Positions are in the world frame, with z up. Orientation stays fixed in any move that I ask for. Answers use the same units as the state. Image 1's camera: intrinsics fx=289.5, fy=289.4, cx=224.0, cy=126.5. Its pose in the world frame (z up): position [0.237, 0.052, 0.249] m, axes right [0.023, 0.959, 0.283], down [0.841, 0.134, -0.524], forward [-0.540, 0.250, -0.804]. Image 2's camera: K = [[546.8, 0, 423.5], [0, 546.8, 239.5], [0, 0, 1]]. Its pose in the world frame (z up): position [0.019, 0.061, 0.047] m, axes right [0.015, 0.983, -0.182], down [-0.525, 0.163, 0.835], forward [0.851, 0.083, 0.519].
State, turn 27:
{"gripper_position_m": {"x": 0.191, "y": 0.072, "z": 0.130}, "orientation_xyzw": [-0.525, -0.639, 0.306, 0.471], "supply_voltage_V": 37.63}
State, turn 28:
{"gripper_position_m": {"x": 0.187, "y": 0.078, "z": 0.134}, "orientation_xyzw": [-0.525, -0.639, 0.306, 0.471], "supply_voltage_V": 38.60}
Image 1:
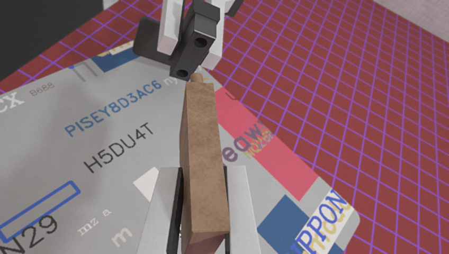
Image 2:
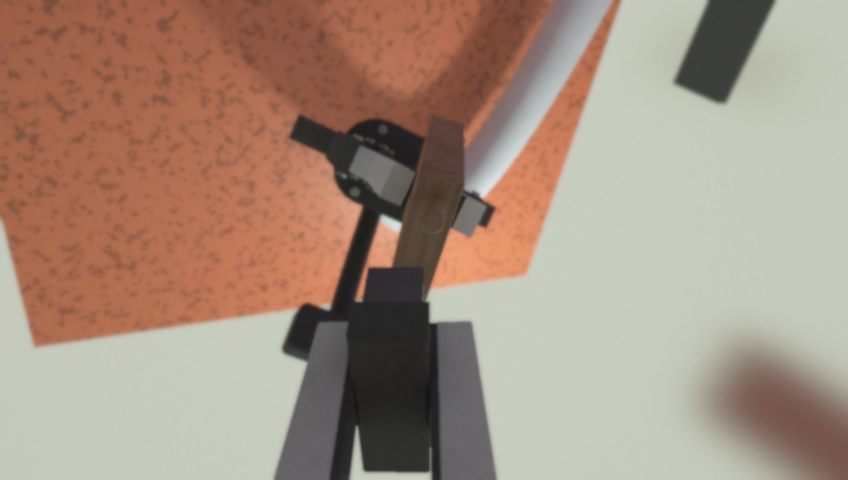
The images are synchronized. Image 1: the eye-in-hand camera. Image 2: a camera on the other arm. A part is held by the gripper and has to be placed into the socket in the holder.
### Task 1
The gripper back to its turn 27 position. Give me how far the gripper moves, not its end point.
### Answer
{"x": 0.004, "y": -0.006, "z": -0.004}
